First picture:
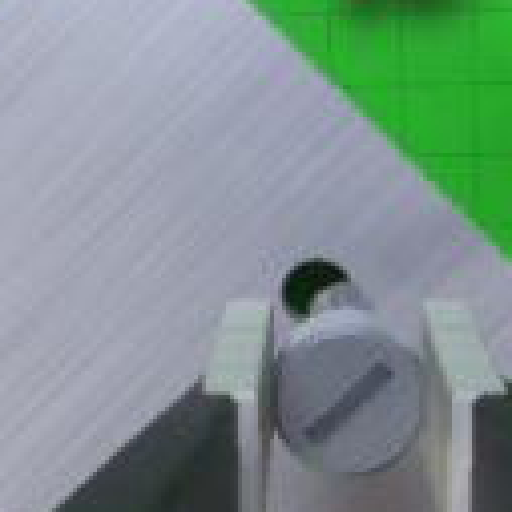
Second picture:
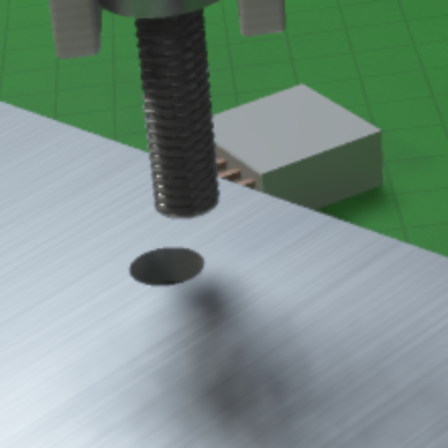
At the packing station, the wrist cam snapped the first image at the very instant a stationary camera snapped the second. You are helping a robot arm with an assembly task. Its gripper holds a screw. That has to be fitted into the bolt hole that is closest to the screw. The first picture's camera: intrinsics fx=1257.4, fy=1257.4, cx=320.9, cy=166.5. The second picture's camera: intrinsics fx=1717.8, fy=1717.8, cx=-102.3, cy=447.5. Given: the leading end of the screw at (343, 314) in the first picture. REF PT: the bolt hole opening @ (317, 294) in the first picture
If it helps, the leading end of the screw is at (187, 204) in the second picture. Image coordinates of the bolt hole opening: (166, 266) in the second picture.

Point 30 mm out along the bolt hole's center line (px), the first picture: (316, 345)
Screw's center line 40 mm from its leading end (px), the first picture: (348, 398)
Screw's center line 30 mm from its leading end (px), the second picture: (168, 14)
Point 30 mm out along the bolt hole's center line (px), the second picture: (147, 87)
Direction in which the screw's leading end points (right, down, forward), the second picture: [0.18, 0.80, 0.57]
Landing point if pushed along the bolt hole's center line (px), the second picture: (193, 265)
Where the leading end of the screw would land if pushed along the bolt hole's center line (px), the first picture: (341, 298)
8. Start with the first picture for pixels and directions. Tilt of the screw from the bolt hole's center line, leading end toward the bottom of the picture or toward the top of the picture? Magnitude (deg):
0.0°
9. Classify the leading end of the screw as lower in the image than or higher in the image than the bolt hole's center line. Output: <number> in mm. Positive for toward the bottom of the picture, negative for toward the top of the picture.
1
